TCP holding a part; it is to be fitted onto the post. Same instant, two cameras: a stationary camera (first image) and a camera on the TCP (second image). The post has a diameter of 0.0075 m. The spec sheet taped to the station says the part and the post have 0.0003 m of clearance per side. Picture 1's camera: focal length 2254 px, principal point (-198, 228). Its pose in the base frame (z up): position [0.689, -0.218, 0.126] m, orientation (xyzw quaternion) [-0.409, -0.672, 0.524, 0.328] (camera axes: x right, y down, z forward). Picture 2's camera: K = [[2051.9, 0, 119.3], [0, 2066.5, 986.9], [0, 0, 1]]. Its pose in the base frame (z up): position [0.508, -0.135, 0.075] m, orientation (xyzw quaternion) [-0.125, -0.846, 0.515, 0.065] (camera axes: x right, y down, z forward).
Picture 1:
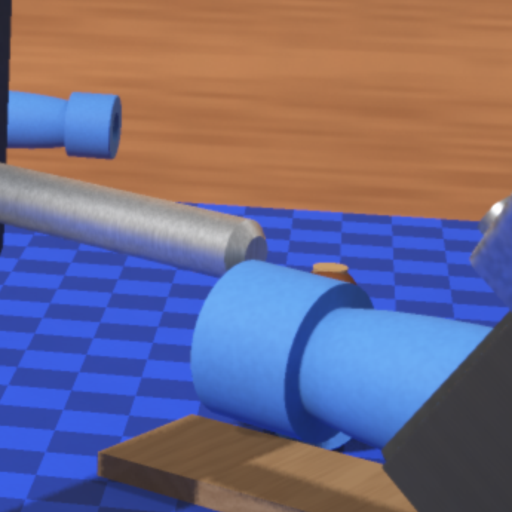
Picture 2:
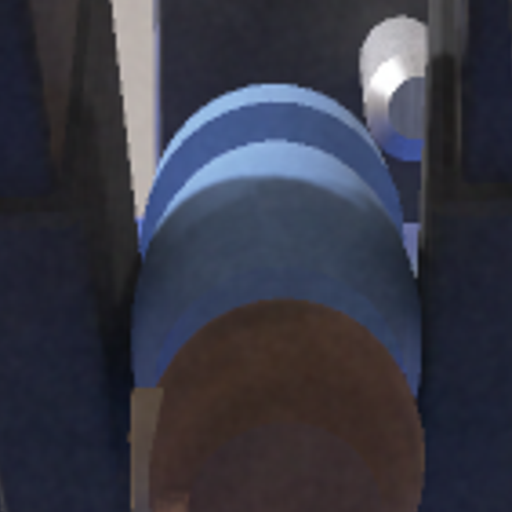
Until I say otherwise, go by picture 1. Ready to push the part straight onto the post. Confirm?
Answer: Not yet. Swing the part's back end 2° to the near side, pivoting on its leading end. Move the part 10 mm toward the top of the picture and 8 mm to the far side. Then guide it straight on.
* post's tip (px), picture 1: (256, 254)
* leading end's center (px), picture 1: (237, 337)
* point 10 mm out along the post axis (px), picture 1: (329, 271)
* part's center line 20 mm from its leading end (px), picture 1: (396, 381)
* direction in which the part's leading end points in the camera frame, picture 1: [-0.69, -0.20, 0.70]
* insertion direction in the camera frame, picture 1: [-0.66, -0.19, 0.73]
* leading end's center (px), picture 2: (270, 217)
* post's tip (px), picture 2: (417, 107)
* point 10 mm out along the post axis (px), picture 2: (422, 120)
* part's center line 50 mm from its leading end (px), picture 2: (277, 366)
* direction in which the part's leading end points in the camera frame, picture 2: [0.06, -0.48, 0.88]
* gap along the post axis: 6 mm
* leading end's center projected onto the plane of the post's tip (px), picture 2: (272, 206)
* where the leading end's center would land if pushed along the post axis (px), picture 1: (195, 325)
